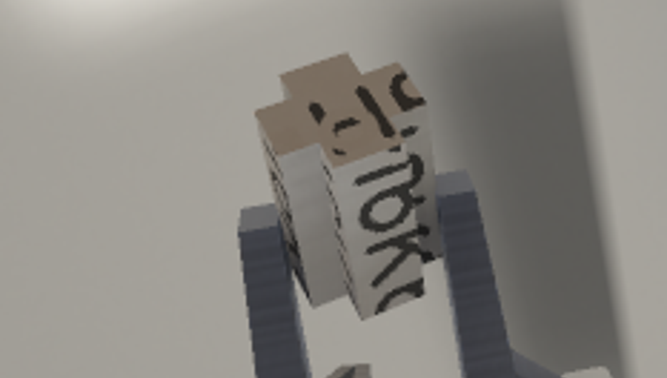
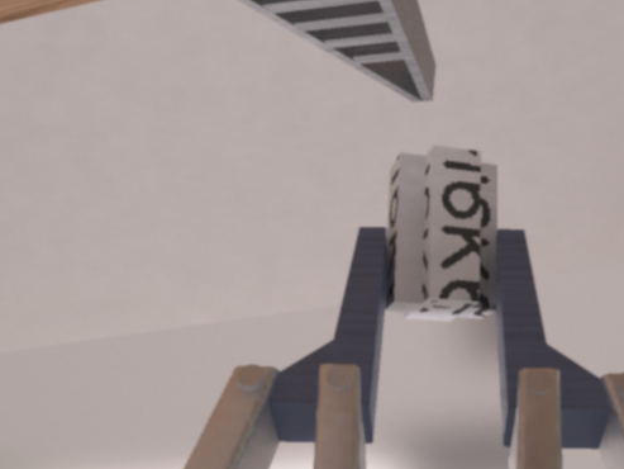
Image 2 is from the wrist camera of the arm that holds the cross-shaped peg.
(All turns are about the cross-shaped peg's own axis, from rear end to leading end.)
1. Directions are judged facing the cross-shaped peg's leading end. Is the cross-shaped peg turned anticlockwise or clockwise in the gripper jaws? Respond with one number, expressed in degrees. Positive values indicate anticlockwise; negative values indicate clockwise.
+15
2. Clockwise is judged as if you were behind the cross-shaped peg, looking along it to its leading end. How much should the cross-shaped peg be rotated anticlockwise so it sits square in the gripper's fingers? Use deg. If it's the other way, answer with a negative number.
+15
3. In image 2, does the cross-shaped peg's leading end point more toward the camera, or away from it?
away
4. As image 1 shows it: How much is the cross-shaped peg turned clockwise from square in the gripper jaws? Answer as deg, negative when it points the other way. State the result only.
-15
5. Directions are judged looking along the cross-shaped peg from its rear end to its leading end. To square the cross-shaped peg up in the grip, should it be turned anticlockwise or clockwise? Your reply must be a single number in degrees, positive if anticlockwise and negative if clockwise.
+15
